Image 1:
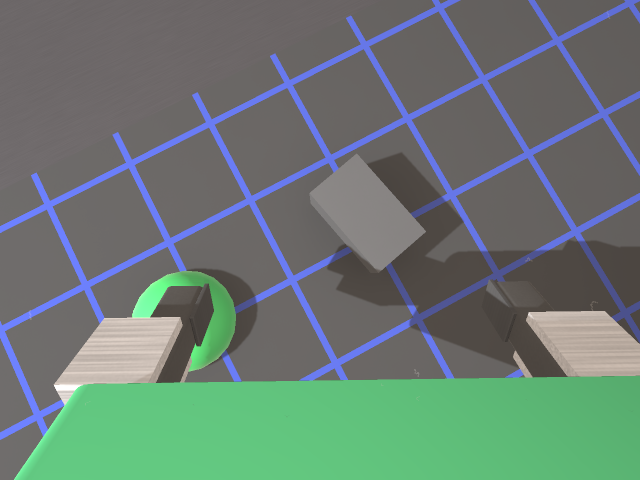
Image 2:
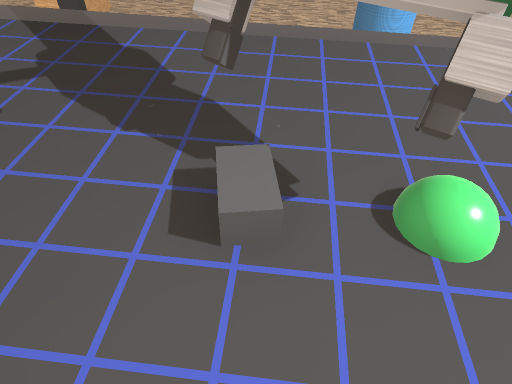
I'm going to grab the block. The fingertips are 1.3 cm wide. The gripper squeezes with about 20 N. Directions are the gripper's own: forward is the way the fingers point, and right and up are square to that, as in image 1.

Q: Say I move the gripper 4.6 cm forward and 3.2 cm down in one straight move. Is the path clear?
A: No.
